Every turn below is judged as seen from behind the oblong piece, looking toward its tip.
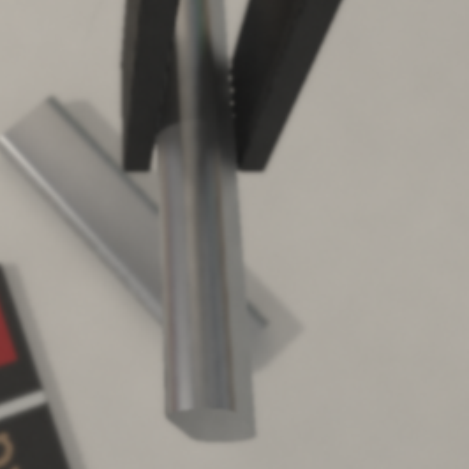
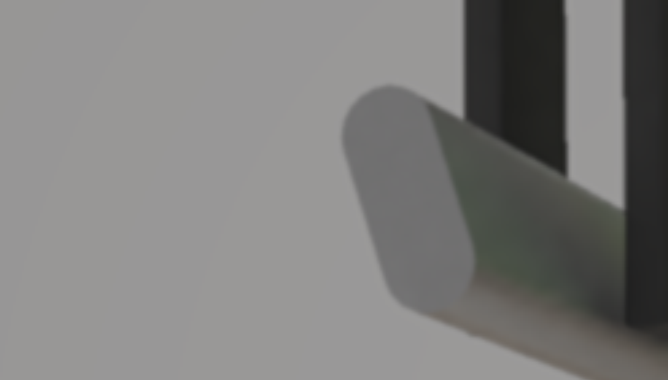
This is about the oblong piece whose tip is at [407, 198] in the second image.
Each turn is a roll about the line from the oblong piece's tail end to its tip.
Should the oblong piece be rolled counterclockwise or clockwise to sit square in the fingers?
counterclockwise

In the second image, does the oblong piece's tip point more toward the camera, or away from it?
toward
